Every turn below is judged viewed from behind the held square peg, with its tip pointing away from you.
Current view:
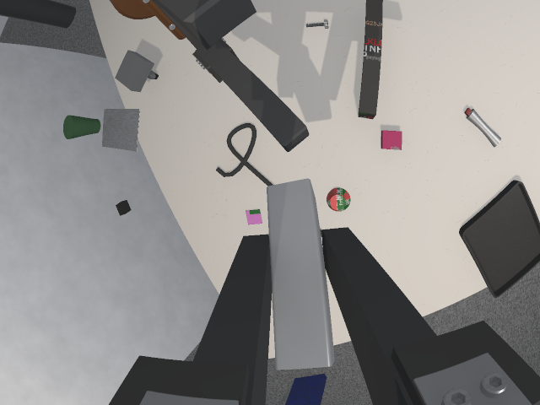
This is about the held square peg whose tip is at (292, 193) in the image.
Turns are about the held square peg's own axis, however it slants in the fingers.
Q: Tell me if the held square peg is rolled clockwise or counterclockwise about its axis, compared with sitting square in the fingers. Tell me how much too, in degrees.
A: Counterclockwise, 11°
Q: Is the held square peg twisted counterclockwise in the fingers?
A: Yes
